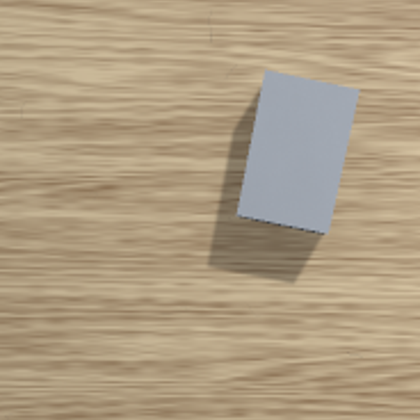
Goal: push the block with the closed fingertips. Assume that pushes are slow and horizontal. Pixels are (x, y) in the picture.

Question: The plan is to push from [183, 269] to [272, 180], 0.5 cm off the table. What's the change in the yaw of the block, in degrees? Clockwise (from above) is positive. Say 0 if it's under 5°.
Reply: 0
